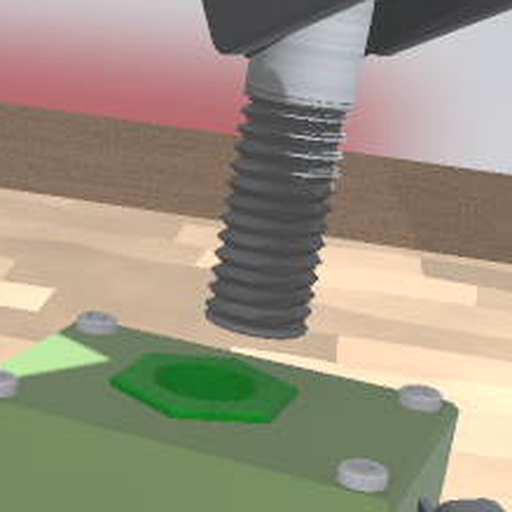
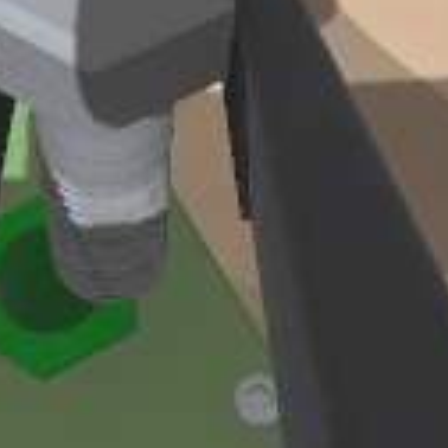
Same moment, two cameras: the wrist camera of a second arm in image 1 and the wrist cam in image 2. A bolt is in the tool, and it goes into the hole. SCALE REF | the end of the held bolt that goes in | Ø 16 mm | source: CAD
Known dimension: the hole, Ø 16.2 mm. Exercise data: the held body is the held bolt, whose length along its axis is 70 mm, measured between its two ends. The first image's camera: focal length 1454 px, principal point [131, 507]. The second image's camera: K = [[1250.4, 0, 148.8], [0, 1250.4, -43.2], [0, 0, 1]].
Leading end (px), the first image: [254, 324]
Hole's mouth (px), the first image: [205, 381]
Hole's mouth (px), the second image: [49, 277]
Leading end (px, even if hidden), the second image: [108, 250]
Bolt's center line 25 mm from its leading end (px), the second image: [105, 163]
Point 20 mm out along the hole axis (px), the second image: [33, 214]
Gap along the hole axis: 7.7 mm
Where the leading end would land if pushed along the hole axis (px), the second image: [112, 273]
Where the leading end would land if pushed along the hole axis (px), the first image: [247, 373]
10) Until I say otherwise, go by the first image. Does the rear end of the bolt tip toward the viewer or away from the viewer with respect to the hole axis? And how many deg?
2° away
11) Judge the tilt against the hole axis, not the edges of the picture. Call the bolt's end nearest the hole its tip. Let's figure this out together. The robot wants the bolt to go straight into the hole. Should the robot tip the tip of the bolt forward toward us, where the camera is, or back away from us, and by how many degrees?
Back away from us, 2 degrees.
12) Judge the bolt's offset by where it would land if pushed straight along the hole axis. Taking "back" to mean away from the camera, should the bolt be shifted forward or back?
forward
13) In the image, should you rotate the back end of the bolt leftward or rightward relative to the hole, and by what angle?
Leftward, 2°
